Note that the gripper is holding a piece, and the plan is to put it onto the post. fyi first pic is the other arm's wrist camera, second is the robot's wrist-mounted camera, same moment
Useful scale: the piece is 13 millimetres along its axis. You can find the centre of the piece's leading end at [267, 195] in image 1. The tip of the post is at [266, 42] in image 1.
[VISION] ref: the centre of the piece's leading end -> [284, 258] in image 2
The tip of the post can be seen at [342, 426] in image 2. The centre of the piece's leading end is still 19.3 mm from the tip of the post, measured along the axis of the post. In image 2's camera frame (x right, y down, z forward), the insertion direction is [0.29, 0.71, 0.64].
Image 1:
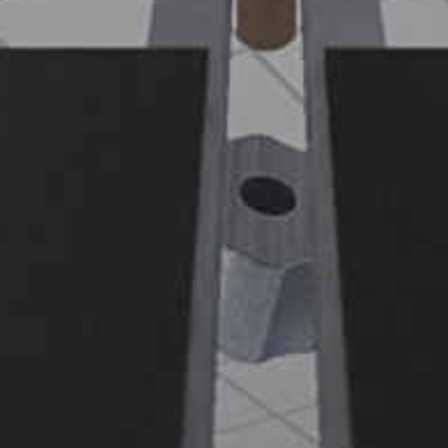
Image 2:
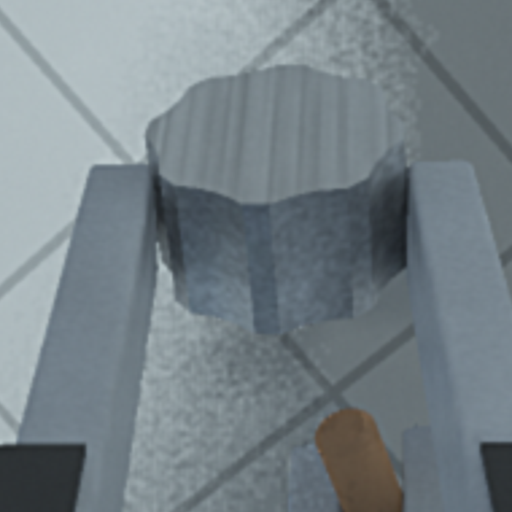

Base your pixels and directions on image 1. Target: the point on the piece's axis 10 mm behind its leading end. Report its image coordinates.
[248, 267]

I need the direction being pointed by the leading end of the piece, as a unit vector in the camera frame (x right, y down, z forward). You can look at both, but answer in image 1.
[0.21, -0.87, -0.44]

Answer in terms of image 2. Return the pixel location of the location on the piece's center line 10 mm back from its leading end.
[276, 162]

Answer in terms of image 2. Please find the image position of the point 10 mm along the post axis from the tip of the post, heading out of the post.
[314, 354]

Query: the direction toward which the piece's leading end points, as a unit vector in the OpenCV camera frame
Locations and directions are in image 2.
[0.08, 0.81, 0.58]

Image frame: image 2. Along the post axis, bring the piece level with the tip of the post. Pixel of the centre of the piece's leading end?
[341, 402]

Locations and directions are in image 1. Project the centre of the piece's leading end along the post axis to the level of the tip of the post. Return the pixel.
[267, 29]

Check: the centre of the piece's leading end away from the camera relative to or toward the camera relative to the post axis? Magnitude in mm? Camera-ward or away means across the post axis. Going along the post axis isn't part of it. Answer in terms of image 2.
away, 3.0 mm

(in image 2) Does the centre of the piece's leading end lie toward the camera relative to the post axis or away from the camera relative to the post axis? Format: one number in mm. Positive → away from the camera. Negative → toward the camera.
3.0

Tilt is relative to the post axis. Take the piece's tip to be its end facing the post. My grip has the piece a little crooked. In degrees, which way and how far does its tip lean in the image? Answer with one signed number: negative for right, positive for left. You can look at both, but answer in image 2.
14°

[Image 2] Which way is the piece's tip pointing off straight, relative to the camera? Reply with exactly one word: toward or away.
toward

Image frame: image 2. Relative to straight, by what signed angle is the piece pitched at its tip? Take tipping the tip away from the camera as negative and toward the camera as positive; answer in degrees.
+4°

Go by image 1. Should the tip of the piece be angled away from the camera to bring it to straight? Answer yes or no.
yes

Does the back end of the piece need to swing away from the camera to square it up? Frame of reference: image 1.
No
